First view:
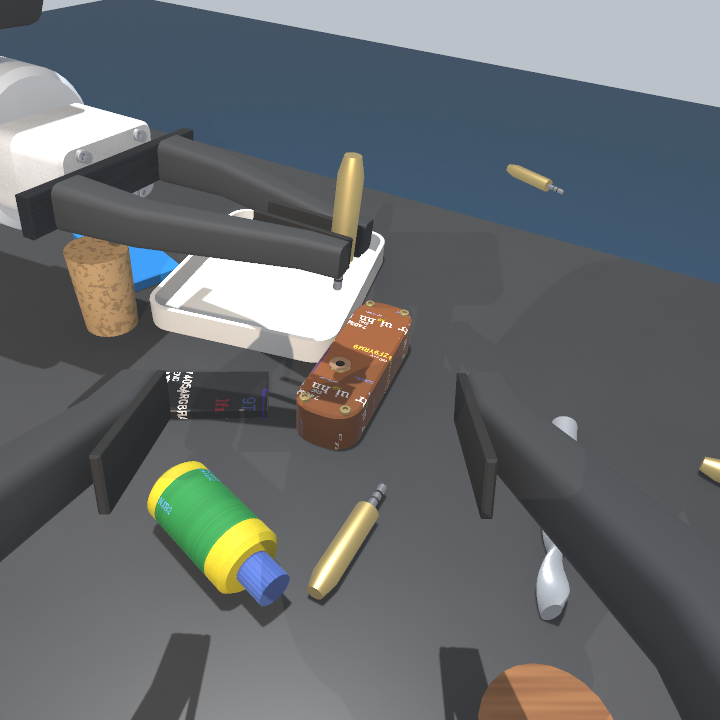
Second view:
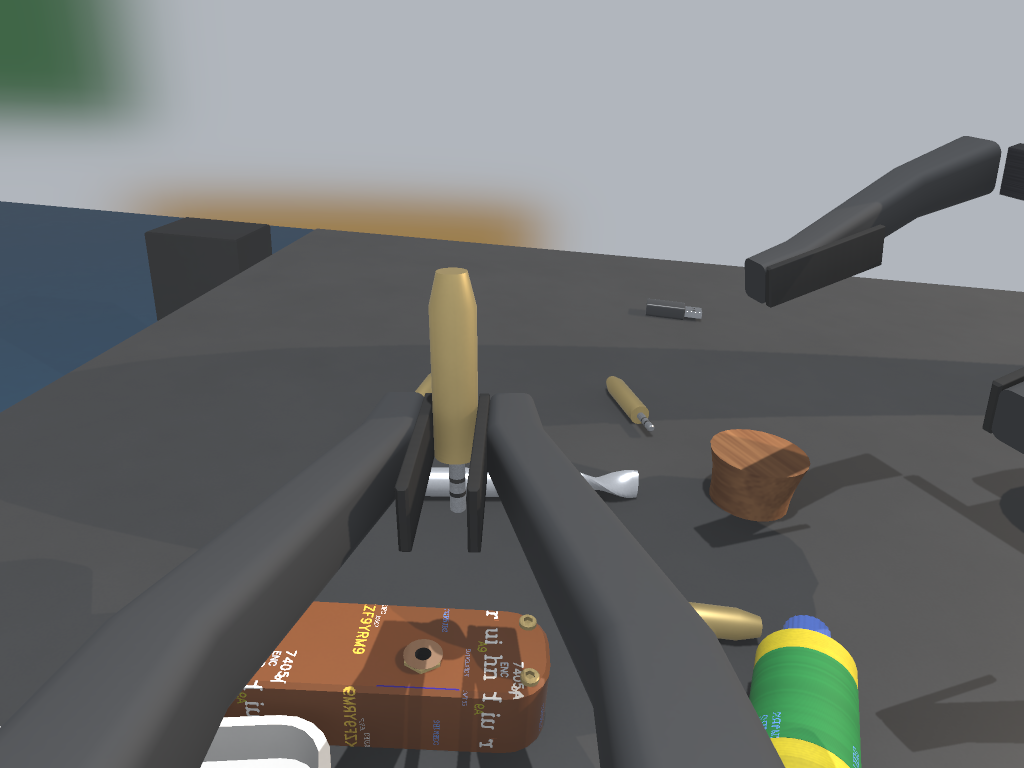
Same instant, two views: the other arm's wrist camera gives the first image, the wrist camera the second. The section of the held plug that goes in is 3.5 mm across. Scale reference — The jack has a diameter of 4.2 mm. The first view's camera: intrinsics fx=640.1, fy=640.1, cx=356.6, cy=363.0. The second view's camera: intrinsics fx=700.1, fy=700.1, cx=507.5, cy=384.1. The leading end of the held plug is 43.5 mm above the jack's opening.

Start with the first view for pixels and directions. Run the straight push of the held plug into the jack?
No. Swing the held plug's top 4° left and 2° closer to the camera, pivoting on its lower end. Shift the held plug 2.9 mm right and 6.5 mm farther from the camera. Then push it straight in.
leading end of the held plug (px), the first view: (337, 289)
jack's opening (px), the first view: (340, 363)
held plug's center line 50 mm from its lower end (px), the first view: (352, 166)
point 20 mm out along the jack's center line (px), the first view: (342, 327)
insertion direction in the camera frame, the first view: [-0.06, 0.77, 0.63]
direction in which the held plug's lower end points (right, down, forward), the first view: [-0.12, 0.79, 0.59]
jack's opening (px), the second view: (423, 654)
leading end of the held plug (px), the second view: (458, 510)
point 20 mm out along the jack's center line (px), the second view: (424, 590)
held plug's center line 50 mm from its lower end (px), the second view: (452, 290)
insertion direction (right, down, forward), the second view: [-0.07, 0.91, 0.41]
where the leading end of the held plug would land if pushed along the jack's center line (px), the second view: (451, 656)
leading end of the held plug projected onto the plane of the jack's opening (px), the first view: (333, 372)
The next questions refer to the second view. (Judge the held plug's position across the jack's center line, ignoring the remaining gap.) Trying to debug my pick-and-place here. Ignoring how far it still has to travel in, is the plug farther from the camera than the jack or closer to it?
Closer
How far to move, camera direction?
0.8 mm away from the camera.
